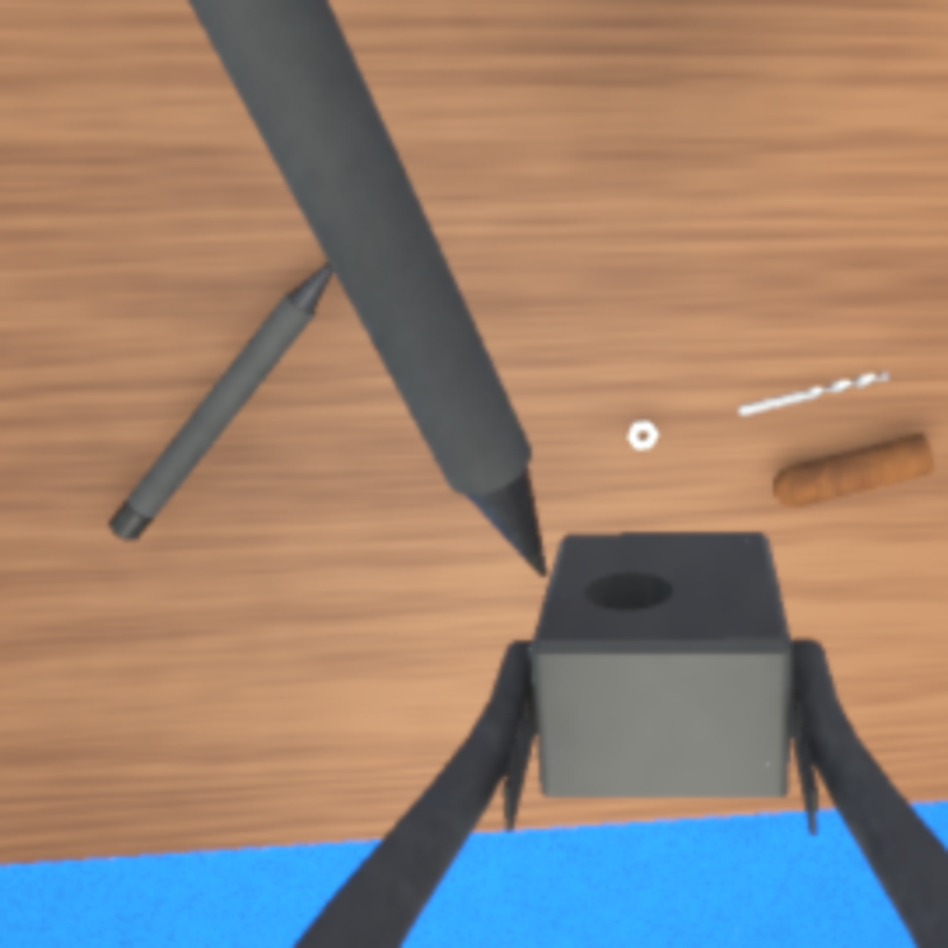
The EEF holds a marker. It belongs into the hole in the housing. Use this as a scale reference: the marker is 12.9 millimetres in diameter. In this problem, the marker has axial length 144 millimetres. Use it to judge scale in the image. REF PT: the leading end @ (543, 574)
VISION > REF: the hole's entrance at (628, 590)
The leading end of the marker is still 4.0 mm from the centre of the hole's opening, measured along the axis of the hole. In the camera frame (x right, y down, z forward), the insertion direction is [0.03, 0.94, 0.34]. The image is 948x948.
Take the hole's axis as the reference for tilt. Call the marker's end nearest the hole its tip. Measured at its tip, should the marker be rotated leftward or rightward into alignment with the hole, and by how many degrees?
Leftward, 15.9°

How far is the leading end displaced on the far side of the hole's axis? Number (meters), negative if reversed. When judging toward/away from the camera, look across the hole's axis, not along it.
-0.0008

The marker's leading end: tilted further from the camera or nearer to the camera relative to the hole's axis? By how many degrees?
20.2° further
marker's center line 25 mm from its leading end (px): (484, 454)
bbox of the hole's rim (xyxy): [585, 572, 672, 610]
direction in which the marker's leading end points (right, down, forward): [0.29, 0.72, 0.63]
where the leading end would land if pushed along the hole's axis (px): (545, 597)
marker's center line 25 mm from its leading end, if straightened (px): (533, 419)
